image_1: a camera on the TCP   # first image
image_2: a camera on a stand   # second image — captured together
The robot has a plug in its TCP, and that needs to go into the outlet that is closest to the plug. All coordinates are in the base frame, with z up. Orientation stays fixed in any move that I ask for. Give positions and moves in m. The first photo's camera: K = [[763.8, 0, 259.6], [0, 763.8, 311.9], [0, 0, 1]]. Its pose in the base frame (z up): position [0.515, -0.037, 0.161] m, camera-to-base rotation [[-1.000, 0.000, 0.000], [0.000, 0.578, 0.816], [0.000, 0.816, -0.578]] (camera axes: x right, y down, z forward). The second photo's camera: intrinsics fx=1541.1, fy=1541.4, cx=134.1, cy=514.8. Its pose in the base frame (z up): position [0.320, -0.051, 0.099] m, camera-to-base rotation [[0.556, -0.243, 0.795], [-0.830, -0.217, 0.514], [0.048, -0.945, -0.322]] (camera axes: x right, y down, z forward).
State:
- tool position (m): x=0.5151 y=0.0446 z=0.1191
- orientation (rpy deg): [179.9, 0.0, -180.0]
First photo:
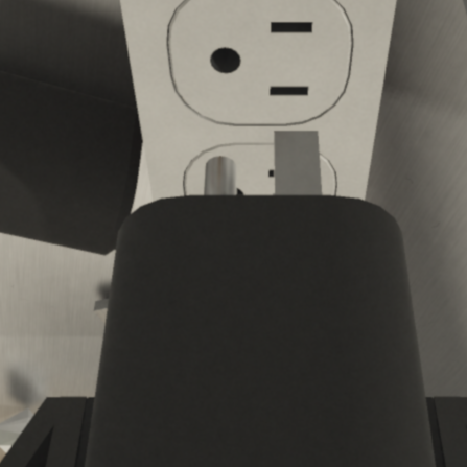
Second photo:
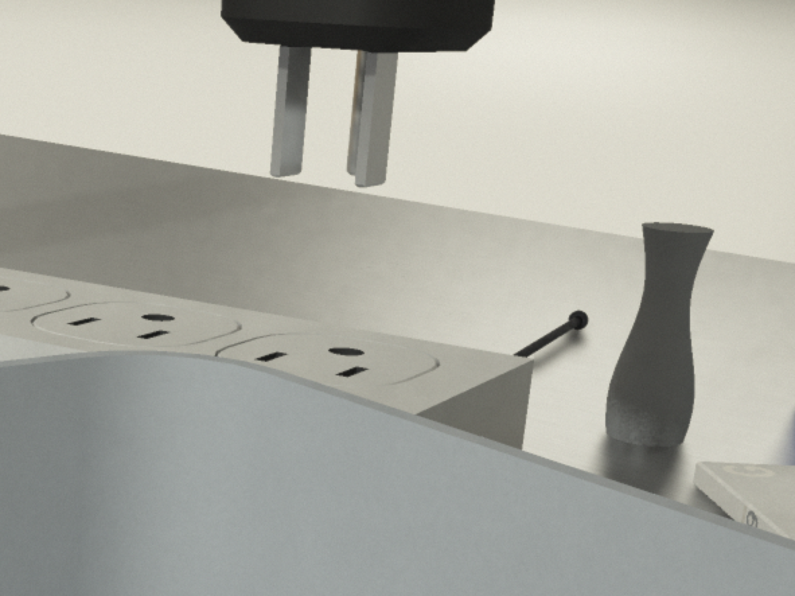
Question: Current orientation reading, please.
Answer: [179.9, 0.0, -180.0]
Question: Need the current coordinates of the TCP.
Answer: x=0.5151 y=0.0446 z=0.1191
